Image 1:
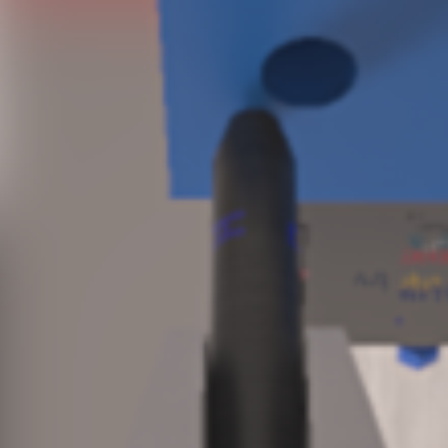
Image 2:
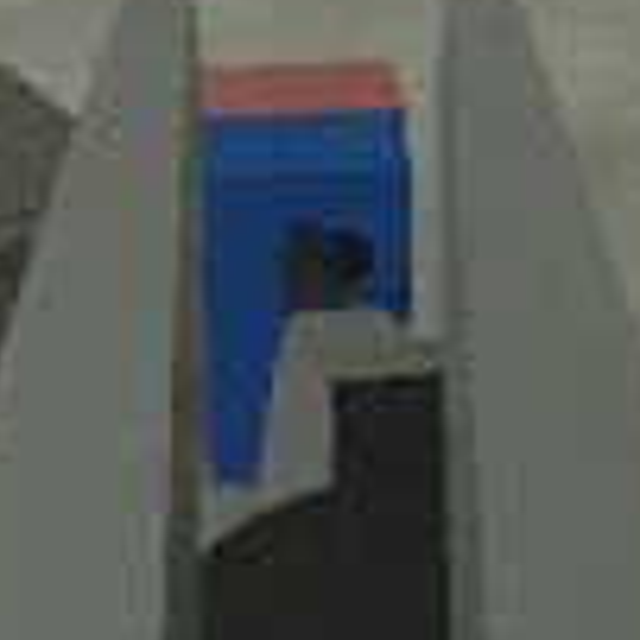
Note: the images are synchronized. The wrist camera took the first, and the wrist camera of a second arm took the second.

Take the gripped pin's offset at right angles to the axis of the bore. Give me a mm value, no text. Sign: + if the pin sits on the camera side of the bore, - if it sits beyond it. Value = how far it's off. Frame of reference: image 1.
-5.7
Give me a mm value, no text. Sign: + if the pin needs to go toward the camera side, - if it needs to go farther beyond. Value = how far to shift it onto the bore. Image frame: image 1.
5.7
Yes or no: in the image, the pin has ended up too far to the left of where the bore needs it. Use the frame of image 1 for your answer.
Yes
